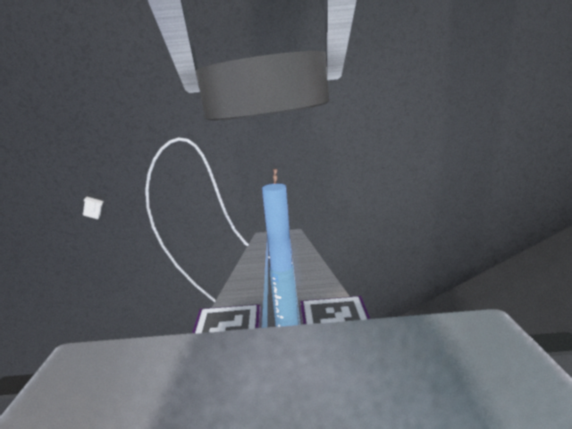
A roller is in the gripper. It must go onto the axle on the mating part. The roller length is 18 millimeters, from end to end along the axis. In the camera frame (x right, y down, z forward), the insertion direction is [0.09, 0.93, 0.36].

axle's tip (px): (274, 187)
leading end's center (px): (267, 110)
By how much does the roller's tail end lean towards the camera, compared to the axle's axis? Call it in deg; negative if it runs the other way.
0
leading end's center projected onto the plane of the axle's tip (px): (274, 183)
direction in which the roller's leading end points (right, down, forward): [0.13, 0.92, 0.36]
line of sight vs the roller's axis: 87°
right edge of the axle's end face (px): (285, 186)
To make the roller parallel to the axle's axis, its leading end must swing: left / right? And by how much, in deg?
left, 3°
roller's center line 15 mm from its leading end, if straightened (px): (263, 70)
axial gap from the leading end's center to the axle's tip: 30.8 mm
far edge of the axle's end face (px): (273, 184)
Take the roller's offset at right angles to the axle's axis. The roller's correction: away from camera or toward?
Toward the camera.
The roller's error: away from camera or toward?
Away from the camera.
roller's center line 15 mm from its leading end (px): (261, 70)
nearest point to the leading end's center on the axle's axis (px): (266, 111)
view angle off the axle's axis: 73°
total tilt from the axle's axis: 3°
